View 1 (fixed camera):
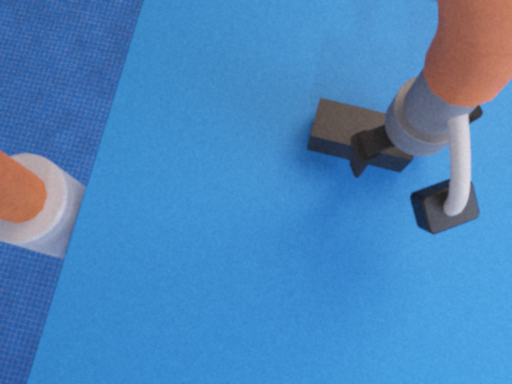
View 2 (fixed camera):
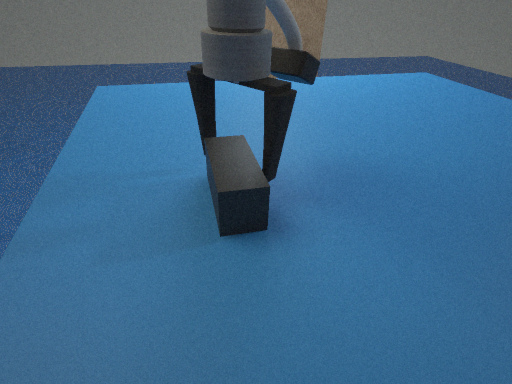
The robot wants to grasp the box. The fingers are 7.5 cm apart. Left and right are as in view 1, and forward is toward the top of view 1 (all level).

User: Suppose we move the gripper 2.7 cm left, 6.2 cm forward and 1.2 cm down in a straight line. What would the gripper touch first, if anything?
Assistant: The box
